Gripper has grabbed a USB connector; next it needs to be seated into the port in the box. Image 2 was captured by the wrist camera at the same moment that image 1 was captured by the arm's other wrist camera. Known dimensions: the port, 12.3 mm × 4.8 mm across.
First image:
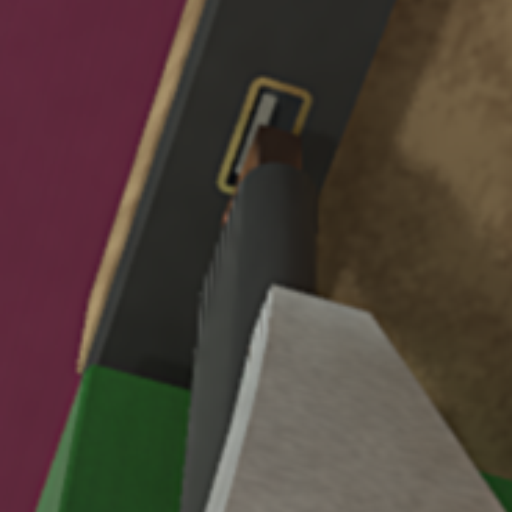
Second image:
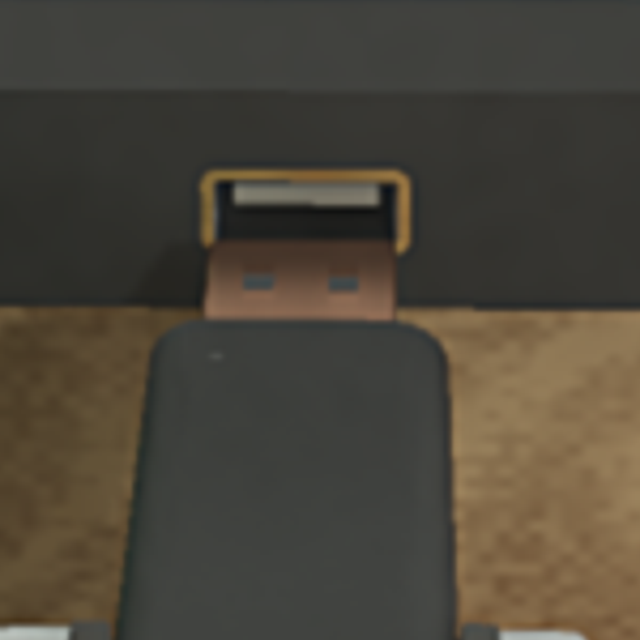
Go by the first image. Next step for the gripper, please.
It's lined up and straight, so push it straight in.
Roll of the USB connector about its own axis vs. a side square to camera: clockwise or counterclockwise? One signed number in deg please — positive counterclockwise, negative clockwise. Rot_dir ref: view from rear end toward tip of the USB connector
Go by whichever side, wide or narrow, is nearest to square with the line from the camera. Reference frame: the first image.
-15
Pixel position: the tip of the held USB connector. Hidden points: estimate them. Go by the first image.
(261, 179)
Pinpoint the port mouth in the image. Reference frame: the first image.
(263, 141)
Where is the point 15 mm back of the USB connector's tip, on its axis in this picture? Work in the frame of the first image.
(257, 260)
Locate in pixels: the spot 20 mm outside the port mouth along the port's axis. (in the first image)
(258, 245)
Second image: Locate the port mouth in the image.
(306, 212)
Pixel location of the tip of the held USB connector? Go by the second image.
(303, 269)
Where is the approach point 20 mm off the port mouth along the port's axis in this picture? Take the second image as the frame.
(298, 370)
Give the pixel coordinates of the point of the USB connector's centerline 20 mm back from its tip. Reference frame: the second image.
(295, 439)
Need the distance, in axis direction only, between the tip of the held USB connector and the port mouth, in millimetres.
7.6
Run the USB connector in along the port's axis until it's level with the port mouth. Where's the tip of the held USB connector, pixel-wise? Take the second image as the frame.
(306, 212)
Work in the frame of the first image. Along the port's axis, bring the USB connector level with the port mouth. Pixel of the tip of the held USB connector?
(263, 141)
